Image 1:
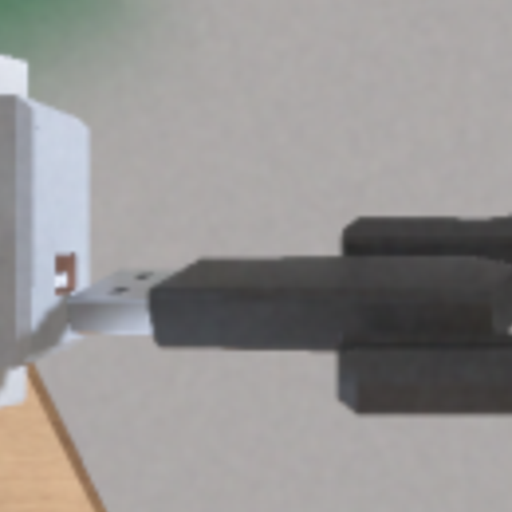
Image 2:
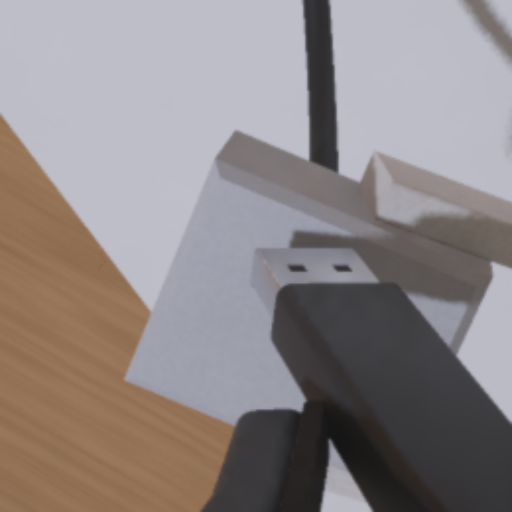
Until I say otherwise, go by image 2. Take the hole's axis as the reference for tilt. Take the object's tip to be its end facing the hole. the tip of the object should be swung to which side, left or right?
right
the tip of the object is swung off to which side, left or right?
left
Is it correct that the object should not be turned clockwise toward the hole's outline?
No
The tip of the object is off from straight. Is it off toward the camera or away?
toward
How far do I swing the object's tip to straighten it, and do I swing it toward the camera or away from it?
4°, away from the camera
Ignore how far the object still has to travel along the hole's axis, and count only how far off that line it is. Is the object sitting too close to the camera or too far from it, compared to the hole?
Too close
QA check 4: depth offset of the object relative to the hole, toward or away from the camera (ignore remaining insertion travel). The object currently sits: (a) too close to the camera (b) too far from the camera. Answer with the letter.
a
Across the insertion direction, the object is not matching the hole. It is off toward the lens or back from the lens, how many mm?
Toward the lens, 3.6 mm.
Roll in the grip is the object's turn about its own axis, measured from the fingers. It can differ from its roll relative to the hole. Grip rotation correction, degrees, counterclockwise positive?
+14°
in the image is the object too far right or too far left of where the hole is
too far left
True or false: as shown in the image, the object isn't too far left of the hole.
False
